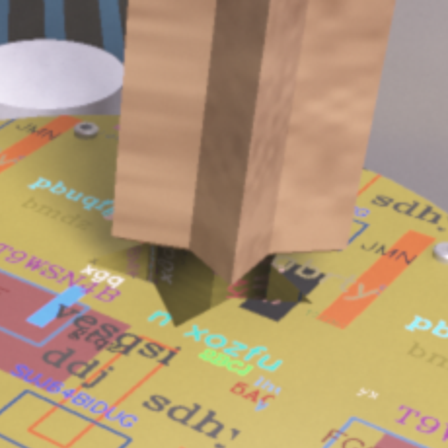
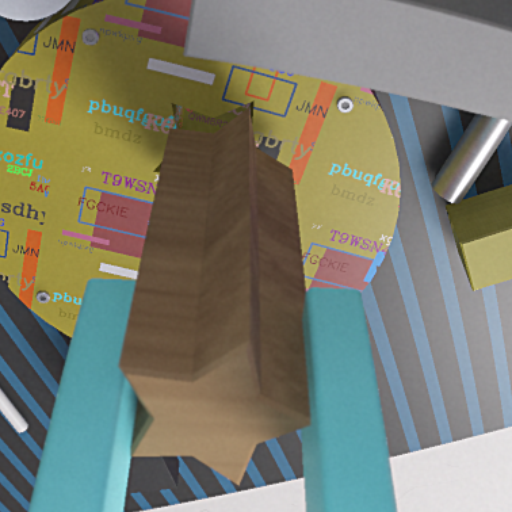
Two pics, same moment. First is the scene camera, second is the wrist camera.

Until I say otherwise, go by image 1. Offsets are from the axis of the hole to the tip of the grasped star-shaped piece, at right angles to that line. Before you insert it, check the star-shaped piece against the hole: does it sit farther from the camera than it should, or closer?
Closer
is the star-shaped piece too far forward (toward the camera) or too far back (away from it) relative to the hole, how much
too far forward, 1.0 mm
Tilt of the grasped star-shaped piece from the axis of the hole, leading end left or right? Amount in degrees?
0°
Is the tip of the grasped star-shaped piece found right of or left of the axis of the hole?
right
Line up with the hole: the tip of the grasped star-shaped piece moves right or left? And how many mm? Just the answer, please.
2.6 mm left
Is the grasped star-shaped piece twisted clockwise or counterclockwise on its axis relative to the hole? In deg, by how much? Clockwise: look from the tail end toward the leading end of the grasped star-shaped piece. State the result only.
14° counterclockwise
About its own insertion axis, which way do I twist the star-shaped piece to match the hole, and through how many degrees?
Clockwise, through 14 degrees.
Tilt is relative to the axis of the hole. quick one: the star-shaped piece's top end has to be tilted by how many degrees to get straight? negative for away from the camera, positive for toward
+2°
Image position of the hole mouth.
(205, 262)
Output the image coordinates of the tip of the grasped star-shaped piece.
(226, 228)
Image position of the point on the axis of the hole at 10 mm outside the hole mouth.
(211, 205)
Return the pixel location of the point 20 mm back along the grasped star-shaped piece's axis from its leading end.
(243, 101)
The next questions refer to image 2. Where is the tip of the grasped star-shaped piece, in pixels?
(224, 164)
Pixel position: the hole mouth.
(215, 151)
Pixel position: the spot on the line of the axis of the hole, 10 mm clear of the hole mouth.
(214, 169)
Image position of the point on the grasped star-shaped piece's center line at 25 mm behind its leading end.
(222, 211)
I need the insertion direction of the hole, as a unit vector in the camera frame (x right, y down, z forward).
[0.04, -0.66, 0.75]
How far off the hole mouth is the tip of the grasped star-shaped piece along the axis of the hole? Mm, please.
6.8 mm
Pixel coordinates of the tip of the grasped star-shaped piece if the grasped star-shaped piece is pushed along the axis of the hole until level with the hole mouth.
(225, 153)
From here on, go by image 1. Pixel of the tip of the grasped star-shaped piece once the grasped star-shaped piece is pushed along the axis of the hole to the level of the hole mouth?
(221, 267)
